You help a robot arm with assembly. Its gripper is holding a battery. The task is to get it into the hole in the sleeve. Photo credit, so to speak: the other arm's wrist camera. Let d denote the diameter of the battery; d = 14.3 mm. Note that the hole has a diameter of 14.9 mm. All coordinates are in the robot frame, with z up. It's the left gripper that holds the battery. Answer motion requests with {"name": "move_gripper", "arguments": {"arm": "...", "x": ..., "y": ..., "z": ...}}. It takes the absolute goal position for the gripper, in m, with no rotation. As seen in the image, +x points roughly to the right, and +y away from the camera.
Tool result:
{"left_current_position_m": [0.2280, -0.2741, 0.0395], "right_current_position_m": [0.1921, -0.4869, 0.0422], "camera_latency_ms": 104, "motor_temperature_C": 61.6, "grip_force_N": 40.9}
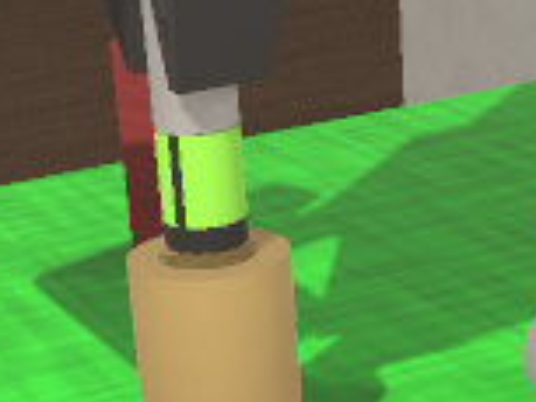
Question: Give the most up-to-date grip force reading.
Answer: 40.9 N

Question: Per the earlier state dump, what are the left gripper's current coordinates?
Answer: [0.2280, -0.2741, 0.0395]

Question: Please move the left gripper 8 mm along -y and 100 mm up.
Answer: {"name": "move_gripper", "arguments": {"arm": "left", "x": 0.2280, "y": -0.2821, "z": 0.1395}}
